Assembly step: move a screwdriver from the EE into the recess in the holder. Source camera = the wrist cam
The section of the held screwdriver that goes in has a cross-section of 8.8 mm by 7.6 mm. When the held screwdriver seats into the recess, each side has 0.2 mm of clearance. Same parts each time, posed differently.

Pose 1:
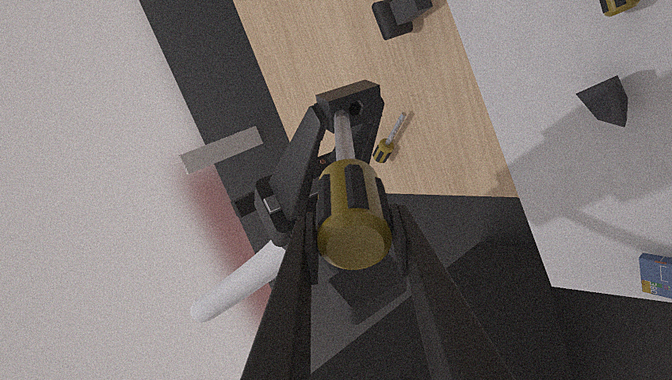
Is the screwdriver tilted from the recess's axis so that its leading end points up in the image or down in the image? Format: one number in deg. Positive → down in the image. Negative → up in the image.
-17.5
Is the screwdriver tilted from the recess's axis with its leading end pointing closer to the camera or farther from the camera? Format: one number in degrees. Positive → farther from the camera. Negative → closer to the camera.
+21.5
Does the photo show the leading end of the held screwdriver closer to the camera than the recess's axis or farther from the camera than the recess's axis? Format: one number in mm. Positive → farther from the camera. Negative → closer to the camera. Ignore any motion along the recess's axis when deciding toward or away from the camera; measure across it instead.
-8.2
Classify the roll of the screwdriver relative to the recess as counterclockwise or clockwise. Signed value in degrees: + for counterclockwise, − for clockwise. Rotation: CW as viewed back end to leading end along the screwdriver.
+9.0
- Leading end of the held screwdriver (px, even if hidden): (341, 116)

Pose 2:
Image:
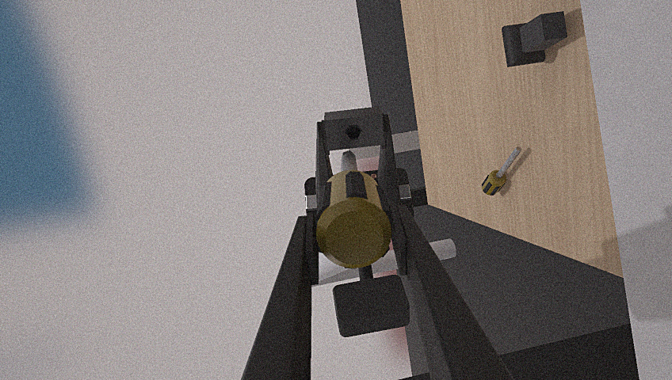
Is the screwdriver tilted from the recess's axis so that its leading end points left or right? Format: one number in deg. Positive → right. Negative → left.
+0.3
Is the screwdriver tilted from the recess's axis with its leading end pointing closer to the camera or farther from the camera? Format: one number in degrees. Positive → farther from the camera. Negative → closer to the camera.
+10.4
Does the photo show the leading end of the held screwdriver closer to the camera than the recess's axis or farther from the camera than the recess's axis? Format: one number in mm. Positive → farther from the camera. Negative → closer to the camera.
+11.0
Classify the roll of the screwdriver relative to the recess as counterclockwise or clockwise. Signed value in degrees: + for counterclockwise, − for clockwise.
+11.7
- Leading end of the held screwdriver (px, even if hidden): (348, 157)
